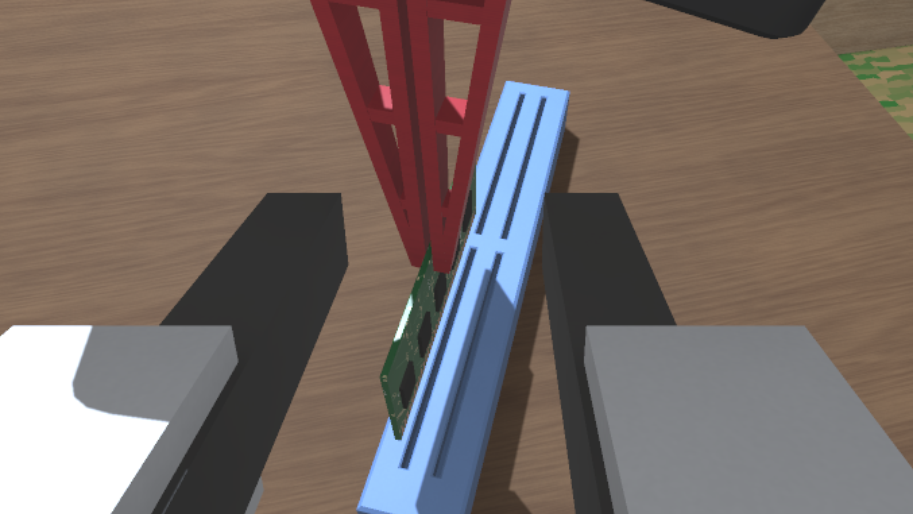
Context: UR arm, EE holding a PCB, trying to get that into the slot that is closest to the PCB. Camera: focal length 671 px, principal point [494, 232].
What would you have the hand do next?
It's lined up and straight, so guide it straight in.
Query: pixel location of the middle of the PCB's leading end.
[440, 312]
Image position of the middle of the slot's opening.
[442, 345]
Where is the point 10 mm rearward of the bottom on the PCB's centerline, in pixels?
[438, 293]
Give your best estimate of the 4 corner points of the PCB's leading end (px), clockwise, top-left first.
[469, 216], [474, 217], [403, 434], [397, 433]
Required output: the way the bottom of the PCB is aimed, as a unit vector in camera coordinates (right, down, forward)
[-0.02, 0.63, 0.78]
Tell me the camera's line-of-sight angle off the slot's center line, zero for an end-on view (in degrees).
29
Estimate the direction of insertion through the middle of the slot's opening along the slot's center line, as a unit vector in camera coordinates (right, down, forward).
[-0.02, 0.63, 0.78]
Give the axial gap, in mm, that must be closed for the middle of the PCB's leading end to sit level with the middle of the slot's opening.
18.2 mm
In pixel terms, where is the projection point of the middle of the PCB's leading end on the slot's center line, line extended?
[440, 313]
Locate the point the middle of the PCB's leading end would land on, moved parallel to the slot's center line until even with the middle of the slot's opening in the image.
[443, 344]
